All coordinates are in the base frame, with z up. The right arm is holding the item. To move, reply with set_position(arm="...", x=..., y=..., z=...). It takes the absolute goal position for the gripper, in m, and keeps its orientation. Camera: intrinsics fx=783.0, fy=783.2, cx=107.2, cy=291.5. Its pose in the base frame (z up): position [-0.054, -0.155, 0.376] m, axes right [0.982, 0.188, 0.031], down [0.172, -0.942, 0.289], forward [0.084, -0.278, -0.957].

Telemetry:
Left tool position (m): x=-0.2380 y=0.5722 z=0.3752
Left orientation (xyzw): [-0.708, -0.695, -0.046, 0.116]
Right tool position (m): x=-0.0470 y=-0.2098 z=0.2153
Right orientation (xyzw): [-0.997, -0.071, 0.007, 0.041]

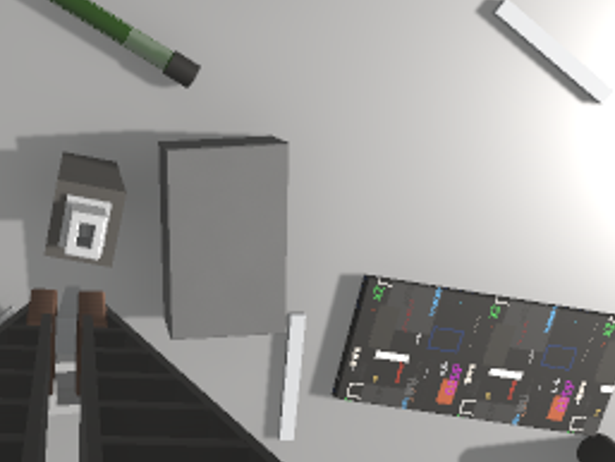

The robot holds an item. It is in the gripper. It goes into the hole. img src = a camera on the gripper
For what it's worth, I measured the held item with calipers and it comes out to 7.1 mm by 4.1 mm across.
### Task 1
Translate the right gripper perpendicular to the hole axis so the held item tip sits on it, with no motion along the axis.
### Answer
set_position(arm="right", x=-0.0449, y=-0.2006, z=0.2153)
